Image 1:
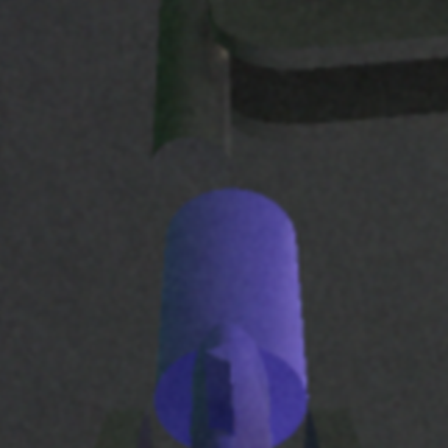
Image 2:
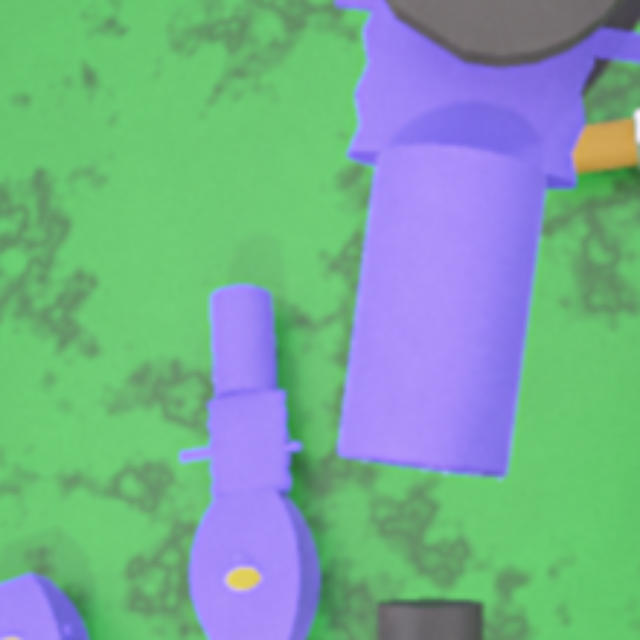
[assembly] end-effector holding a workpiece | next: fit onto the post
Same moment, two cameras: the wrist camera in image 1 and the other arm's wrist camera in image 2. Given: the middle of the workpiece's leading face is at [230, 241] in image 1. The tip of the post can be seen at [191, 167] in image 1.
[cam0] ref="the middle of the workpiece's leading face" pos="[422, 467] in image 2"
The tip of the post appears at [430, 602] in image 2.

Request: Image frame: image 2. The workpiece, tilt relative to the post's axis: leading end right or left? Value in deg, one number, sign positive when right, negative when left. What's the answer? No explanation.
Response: -8

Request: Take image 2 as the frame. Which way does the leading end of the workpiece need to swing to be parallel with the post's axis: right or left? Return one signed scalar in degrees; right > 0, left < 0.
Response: +8

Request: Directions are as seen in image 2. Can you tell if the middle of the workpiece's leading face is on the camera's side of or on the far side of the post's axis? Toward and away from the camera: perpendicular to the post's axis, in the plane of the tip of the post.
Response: Camera's side

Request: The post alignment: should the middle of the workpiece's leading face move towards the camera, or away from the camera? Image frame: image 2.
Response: Away

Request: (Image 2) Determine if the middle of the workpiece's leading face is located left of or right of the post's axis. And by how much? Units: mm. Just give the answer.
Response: Left, 0.7 mm

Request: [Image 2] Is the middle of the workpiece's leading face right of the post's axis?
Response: No
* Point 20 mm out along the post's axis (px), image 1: [189, 295]
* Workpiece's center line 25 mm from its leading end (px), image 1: [230, 404]
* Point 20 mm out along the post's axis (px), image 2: [429, 370]
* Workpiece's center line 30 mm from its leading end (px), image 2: [470, 105]
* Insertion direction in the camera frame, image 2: [0.00, 1.00, 0.02]
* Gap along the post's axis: 11.6 mm
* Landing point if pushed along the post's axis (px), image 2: [422, 607]
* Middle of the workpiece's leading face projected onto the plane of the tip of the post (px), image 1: [228, 170]
